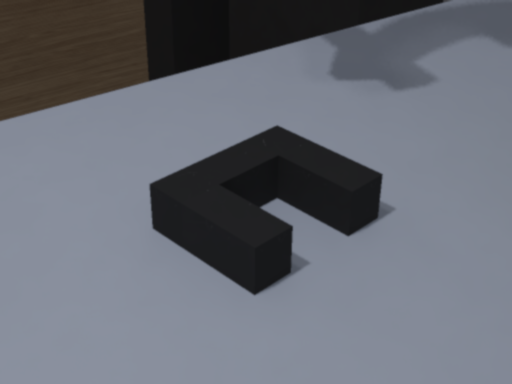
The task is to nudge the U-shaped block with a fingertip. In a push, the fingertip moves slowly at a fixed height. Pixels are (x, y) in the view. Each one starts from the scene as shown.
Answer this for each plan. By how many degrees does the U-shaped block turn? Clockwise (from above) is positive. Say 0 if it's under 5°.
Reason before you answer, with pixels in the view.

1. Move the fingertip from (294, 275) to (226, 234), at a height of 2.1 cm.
Center of mass: (259, 197)
Looking along the push, its line passes 4.5 cm left of the center of mass.
Pushing on the left turns it clockwise.
Answer: 23

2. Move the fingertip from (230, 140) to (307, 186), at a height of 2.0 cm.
Center of mass: (259, 197)
Looking along the push, its line passes 2.5 cm left of the center of mass.
Pushing on the left turns it clockwise.
Answer: 42

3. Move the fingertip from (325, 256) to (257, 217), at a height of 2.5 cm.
Center of mass: (259, 197)
Looking along the push, its line passes 2.6 cm left of the center of mass.
Pushing on the left turns it clockwise.
Answer: 17

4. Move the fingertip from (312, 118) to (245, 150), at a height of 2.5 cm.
Center of mass: (259, 197)
Looking along the push, its line passes 3.2 cm right of the center of mass.
Pushing on the right turns it counterclockwise.
Answer: -17

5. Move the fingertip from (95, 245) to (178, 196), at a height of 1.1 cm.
Center of mass: (259, 197)
Looking along the push, its line passes 4.1 cm left of the center of mass.
Pushing on the left turns it clockwise.
Answer: 16
